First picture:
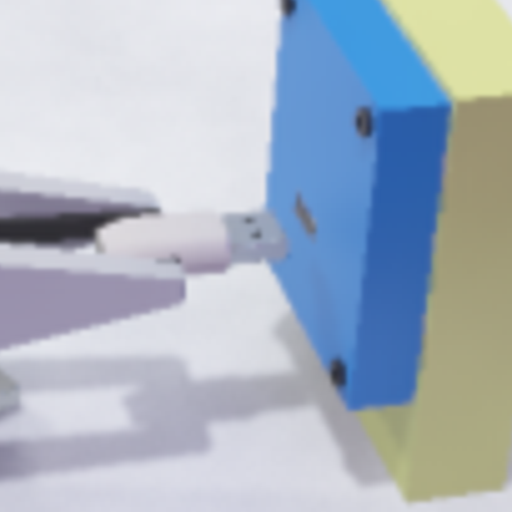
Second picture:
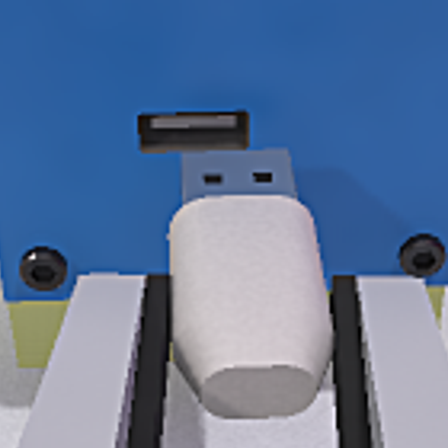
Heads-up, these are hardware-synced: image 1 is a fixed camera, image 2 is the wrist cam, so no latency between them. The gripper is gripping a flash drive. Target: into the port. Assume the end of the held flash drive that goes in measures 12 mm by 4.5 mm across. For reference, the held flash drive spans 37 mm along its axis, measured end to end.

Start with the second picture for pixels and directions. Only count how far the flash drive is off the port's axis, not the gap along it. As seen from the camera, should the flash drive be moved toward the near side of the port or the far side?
near
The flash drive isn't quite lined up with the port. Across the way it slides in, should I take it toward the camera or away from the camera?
toward
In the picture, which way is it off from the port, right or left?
right
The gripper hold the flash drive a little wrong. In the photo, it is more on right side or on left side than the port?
Right side
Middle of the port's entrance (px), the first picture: [305, 217]
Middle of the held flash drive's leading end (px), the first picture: [279, 234]
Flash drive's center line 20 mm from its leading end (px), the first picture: [182, 244]
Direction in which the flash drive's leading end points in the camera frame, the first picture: [0.94, -0.12, 0.31]
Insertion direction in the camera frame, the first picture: [0.94, -0.12, 0.31]
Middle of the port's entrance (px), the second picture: [194, 132]
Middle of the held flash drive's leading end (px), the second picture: [234, 166]
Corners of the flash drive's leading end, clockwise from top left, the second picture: [179, 150], [289, 147], [288, 182], [181, 185]
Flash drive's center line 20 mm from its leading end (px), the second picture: [246, 277]
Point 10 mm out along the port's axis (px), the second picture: [197, 180]
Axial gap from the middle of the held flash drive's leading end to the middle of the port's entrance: 6.7 mm
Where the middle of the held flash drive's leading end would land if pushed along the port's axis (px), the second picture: [231, 135]
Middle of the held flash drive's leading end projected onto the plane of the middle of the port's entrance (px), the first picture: [311, 230]
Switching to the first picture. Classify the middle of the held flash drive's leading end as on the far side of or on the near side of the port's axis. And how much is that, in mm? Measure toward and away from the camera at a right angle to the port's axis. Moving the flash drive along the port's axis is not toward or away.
3.3 mm to the near side
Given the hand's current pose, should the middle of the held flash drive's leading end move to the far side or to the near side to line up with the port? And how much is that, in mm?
3.3 mm to the far side
